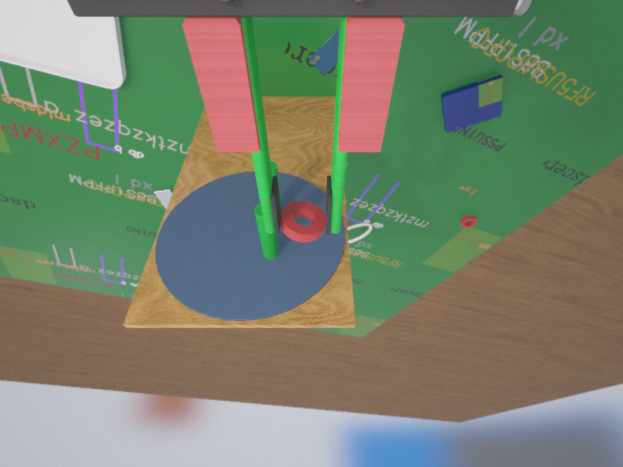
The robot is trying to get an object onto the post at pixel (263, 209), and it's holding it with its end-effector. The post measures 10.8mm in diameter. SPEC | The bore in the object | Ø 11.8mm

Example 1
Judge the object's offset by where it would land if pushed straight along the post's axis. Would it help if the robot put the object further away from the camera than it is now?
Yes
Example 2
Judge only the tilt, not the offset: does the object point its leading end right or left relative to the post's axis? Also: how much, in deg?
left, 11°
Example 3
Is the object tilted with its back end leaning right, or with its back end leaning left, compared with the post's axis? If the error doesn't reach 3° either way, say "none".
right
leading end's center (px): (302, 225)
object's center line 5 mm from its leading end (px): (303, 218)
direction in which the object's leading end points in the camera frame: [-0.19, 0.63, 0.75]
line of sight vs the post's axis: 44°
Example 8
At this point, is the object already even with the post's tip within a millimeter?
no
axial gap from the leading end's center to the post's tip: 11.0 mm
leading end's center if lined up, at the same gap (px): (261, 195)
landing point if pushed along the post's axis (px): (302, 238)
